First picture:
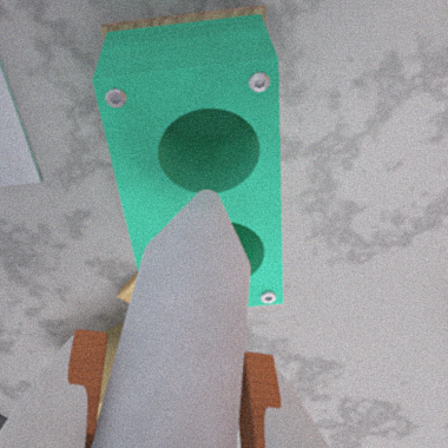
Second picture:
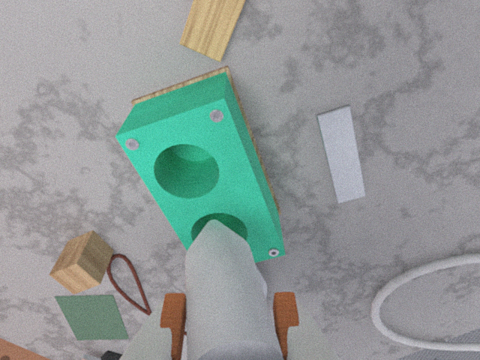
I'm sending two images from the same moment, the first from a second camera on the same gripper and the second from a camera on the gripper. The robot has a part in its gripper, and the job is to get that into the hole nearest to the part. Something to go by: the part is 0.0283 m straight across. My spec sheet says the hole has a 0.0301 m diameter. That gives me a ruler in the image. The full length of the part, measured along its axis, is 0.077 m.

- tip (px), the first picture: [208, 198]
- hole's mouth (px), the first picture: [209, 153]
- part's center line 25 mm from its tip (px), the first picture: [196, 264]
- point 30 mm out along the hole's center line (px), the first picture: [215, 220]
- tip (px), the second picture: [213, 225]
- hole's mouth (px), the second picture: [219, 234]
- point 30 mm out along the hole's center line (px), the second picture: [217, 281]
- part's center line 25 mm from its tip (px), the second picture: [218, 258]
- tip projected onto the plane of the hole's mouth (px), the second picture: [214, 217]
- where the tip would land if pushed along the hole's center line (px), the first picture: [207, 186]
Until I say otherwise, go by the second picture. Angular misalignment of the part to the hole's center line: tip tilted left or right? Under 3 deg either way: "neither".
left
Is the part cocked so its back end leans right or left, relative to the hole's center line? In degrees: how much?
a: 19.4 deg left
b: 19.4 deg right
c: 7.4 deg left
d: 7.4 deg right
d
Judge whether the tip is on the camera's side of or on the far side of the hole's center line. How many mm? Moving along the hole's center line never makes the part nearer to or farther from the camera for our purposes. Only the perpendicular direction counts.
11.6 mm to the camera's side
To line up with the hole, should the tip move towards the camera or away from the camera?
away
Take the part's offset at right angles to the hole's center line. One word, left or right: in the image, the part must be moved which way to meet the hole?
right
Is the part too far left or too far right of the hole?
left
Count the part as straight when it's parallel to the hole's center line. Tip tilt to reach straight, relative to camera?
9.0° toward the camera.
